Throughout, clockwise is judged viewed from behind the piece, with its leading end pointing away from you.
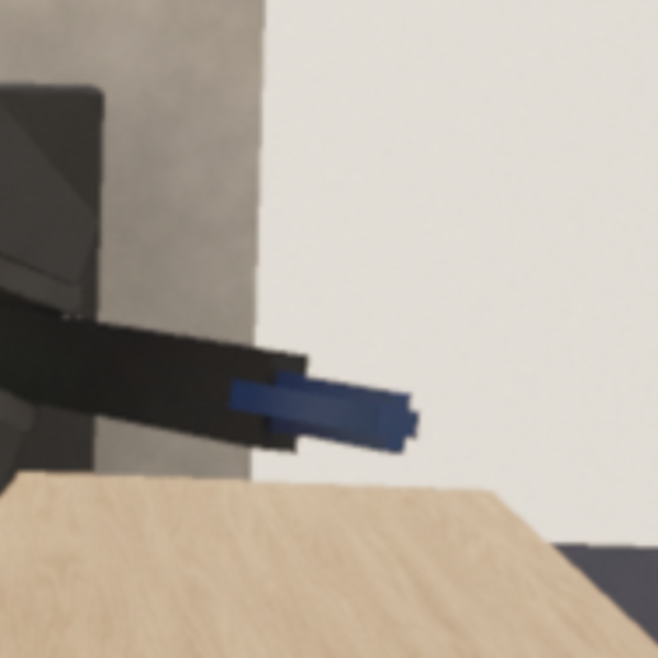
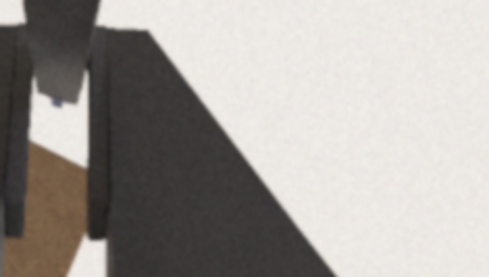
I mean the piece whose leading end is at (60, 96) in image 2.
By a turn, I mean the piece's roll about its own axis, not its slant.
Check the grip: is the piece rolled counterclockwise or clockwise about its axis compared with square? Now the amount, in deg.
15° clockwise

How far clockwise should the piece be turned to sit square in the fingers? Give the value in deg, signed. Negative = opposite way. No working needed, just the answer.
-15

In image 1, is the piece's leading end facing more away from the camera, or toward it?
Toward
